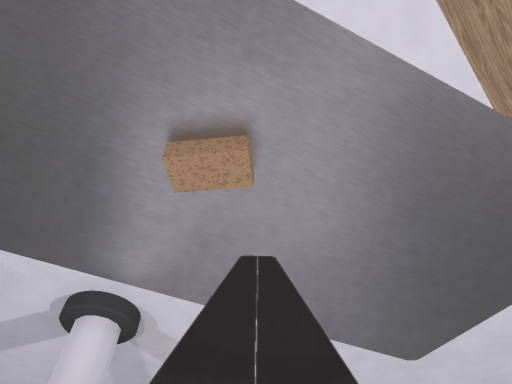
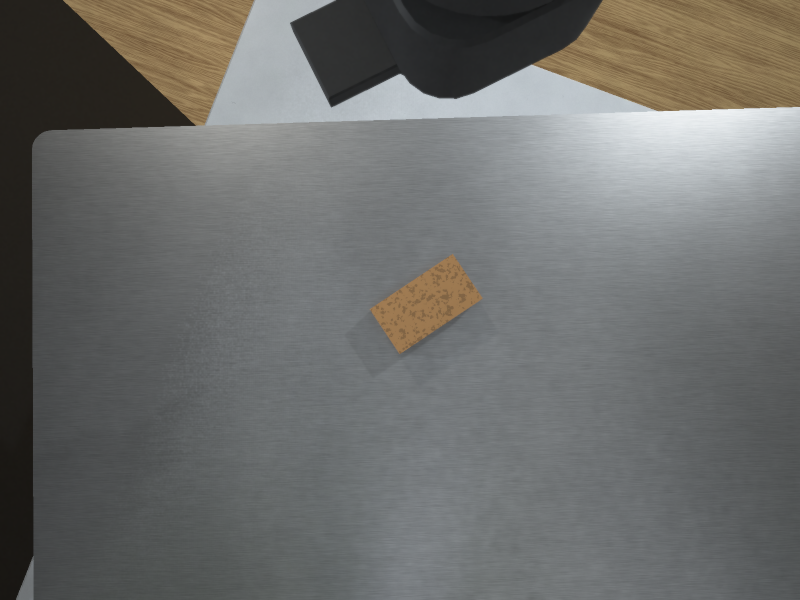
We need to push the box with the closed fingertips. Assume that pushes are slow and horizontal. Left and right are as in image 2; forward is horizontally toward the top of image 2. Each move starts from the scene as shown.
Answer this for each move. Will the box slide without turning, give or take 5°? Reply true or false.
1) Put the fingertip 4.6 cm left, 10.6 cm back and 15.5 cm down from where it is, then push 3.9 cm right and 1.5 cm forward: false
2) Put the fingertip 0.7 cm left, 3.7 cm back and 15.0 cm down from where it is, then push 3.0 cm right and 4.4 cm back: false
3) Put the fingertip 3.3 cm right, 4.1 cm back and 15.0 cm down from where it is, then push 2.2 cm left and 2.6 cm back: true
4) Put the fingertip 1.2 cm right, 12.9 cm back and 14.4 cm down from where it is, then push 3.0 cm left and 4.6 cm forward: false
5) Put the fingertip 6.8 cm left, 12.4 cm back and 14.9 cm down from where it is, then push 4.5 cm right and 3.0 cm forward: true
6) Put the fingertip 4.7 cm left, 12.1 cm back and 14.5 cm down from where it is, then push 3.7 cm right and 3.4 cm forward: true
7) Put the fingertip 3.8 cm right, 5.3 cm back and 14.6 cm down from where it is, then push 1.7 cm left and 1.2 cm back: true
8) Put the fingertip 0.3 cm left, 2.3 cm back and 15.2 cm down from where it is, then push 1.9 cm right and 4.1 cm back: false
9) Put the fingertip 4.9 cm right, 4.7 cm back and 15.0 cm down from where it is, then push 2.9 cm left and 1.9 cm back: true
